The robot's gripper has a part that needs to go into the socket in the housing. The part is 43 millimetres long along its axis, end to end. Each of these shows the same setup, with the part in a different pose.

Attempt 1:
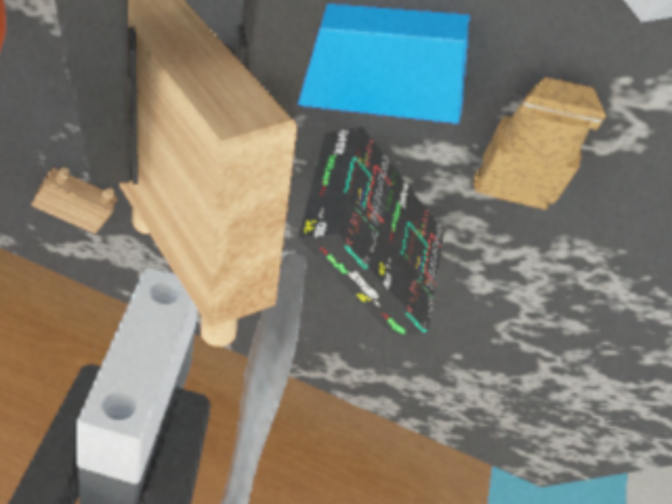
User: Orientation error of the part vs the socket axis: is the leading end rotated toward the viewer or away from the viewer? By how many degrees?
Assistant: 1° away
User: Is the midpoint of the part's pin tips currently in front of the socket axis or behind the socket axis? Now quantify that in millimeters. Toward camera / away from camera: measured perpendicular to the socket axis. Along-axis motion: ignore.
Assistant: 0.1 mm in front
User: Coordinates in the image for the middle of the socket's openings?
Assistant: [143, 346]
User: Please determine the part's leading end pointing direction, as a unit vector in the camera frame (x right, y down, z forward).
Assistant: [-0.01, 0.77, 0.64]

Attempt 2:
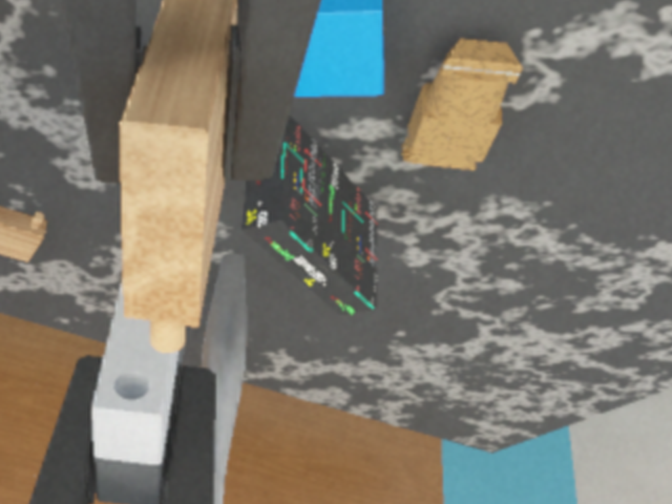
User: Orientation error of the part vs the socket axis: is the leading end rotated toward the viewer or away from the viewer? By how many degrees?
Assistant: 0°
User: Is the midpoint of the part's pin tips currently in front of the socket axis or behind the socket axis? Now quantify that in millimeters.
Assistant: 0.3 mm in front
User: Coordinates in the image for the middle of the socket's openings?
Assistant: [144, 323]
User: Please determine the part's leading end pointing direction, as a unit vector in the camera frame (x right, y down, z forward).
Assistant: [-0.01, 0.80, 0.60]

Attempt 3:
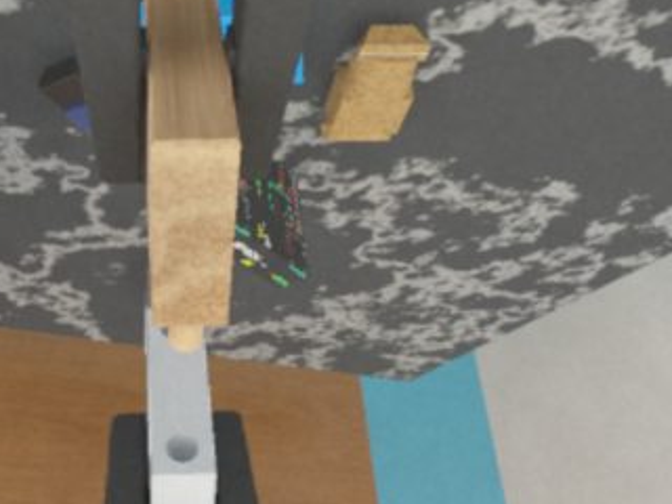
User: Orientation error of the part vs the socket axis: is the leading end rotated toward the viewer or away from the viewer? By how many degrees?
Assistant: 0°
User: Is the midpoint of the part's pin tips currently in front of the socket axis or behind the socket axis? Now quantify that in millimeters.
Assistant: 0.0 mm
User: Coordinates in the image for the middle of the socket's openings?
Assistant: [178, 384]
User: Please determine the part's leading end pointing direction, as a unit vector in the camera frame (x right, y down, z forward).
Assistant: [-0.01, 0.77, 0.64]

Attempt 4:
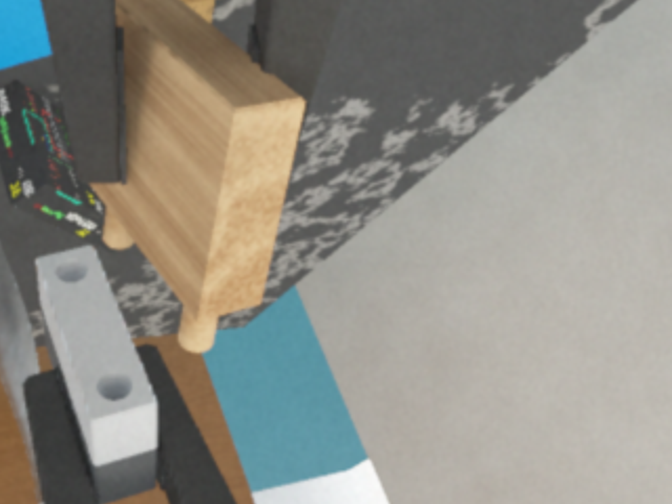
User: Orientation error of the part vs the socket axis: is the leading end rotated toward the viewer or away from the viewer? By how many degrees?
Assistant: 8° toward
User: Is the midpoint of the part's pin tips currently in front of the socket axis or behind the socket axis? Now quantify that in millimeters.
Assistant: 3.0 mm in front
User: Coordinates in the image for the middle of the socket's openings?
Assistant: [91, 324]
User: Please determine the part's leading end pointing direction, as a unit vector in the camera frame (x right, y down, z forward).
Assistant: [-0.12, 0.85, 0.52]

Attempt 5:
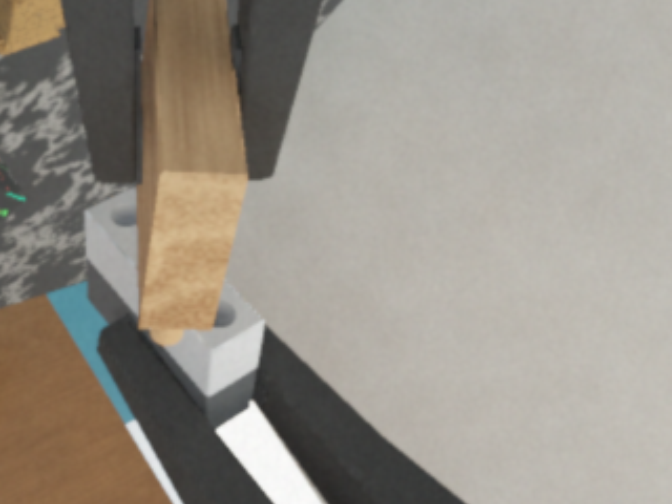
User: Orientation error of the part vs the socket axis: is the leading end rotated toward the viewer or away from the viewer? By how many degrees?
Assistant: 5° away
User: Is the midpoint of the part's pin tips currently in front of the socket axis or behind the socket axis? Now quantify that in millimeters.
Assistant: 2.2 mm in front
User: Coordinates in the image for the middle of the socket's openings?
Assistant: [170, 262]
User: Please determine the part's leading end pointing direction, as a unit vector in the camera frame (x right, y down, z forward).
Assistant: [-0.10, 0.68, 0.73]

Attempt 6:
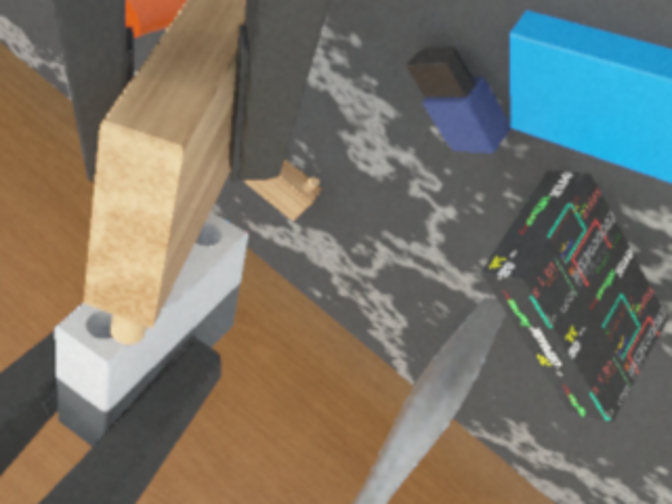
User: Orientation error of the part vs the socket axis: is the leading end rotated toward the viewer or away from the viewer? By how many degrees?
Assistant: 0°
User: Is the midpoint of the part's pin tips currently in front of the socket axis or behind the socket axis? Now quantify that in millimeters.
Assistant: 0.1 mm behind
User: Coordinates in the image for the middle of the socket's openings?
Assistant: [157, 277]
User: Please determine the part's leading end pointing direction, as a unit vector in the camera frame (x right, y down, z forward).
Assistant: [-0.12, 0.75, 0.65]

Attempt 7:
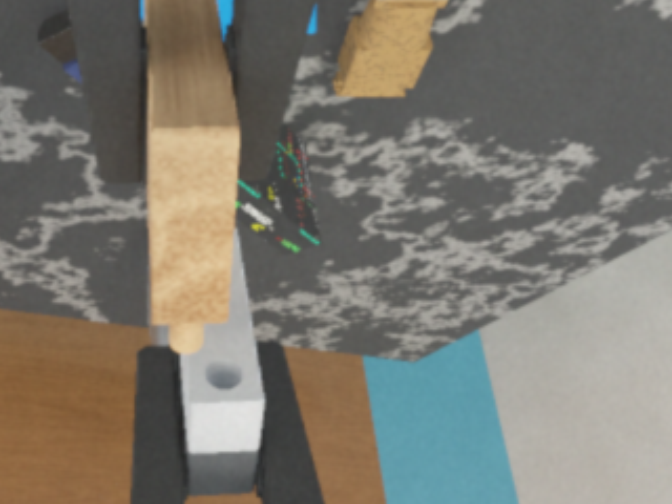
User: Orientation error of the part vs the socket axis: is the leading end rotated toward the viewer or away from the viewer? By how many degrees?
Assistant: 3° toward
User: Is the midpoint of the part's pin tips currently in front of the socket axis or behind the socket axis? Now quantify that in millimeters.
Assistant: 3.4 mm behind
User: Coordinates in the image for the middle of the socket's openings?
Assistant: [215, 306]
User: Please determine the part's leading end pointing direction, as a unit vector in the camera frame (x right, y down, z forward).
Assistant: [0.00, 0.80, 0.60]

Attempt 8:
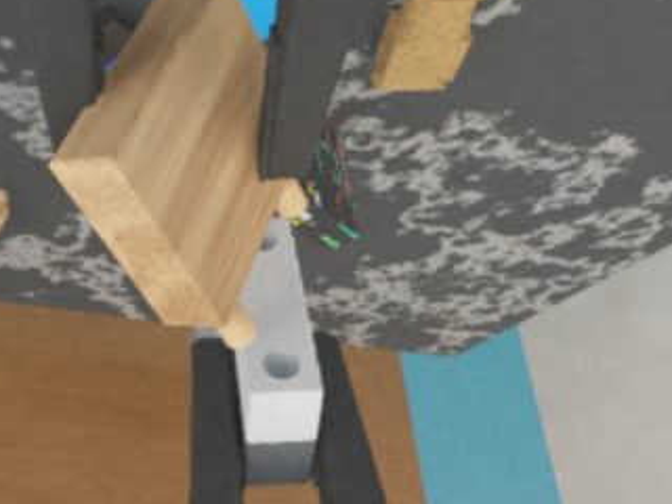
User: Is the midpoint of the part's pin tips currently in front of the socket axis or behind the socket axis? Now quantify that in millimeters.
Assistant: 2.6 mm behind
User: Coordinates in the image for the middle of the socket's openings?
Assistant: [270, 297]
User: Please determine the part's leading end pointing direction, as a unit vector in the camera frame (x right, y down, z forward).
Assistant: [0.45, 0.71, 0.54]
